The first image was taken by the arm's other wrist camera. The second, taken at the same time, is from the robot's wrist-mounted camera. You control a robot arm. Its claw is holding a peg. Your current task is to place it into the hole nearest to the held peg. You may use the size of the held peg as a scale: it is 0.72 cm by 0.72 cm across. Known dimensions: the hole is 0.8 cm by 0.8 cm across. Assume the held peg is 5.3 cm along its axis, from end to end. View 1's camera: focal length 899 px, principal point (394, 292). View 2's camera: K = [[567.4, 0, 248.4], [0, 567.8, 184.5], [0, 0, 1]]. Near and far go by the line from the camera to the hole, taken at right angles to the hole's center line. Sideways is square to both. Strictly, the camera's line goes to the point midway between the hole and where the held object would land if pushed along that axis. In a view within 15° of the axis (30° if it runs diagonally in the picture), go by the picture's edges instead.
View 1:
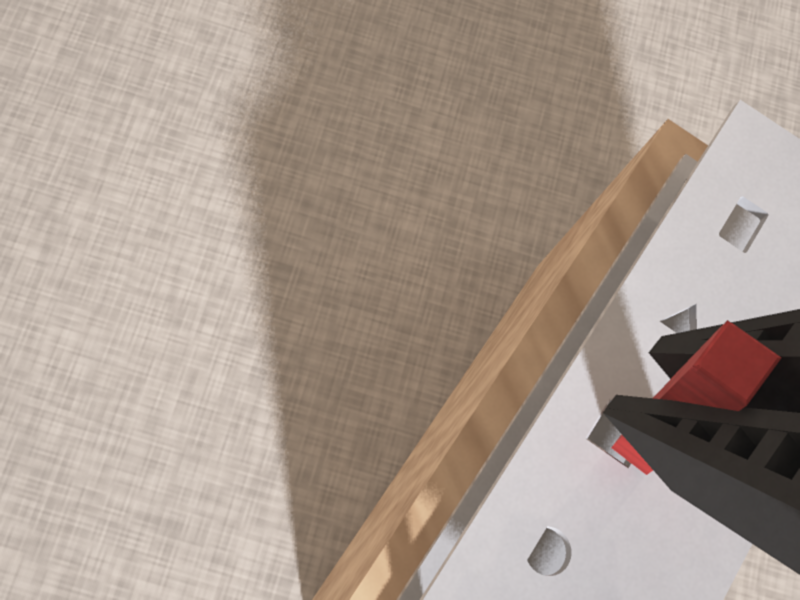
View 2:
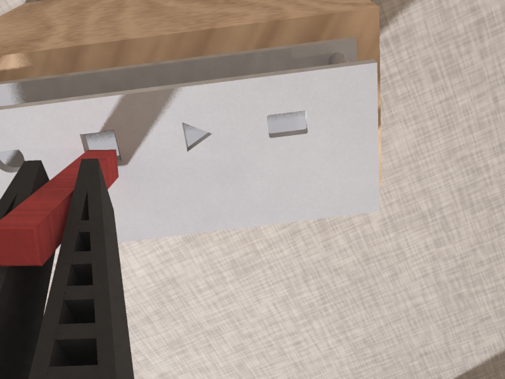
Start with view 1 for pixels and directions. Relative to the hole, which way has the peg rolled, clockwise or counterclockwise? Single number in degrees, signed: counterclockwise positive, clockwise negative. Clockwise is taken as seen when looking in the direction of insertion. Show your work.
Across its tip, its midline runs from (624, 433) to (656, 457)
Matched to the hole, that would run from (623, 435) to (657, 456)
So it's rolled about 6° clockwise
So: -6
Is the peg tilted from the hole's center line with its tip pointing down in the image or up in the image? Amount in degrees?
Down, 7°
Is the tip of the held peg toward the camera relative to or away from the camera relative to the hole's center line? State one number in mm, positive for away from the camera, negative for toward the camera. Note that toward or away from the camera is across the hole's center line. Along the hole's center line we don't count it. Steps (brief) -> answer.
View 1: tip at (640, 445), hole at (619, 432)
View 2: tip at (103, 163), hole at (100, 147)
Let g be the gap along the axis, d the offset away from view 1's camera, and s the offset downward in view 1
s ≈ 3.1 mm
In view 1 it looks 2.4 mm out along the axis: 0.37 g + 0.93 d - 0.02 s = 2.4
In view 2 it looks 3.2 mm out along the axis: 0.44 g + 0.01 d + 0.9 s = 3.2
Solving: g = 0.9 mm, d = 2.3 mm
So: 2.3
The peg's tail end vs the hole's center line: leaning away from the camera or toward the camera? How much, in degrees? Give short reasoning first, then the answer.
If it were straight, the peg would be seen about 23° from end-on
It's seen about 16° from end-on
Its tail end leans 23 - 16 = 7° toward the camera, so its tip points away from the camera
So: Toward, 7°
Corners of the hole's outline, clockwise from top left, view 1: (611, 399), (650, 426), (627, 465), (588, 438)
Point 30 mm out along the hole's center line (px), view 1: (696, 404)
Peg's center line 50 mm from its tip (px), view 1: (730, 367)
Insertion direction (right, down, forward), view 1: [-0.12, 0.28, 0.95]
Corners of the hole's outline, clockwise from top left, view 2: (81, 134), (113, 130), (120, 160), (89, 163)
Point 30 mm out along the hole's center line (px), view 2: (71, 205)
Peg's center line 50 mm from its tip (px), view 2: (23, 240)
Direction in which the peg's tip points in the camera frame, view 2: [0.03, -0.30, 0.95]
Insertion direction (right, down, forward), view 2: [-0.03, -0.45, 0.89]
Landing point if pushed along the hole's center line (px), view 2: (104, 161)
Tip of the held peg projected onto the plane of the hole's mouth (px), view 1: (638, 446)
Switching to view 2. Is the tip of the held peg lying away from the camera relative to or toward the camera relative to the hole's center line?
Away
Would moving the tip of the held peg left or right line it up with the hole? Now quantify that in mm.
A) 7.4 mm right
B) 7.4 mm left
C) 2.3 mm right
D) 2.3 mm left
D
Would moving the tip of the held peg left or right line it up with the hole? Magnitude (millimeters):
Left, 2.3 mm
